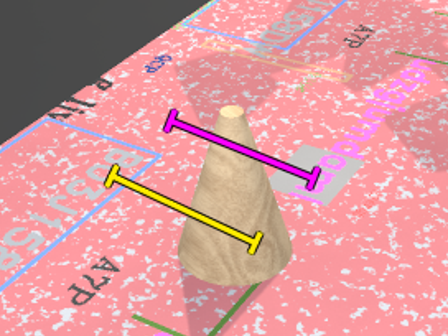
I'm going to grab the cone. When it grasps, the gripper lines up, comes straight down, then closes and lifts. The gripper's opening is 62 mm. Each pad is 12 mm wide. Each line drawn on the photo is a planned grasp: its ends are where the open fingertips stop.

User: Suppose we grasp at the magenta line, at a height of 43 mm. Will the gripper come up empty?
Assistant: No
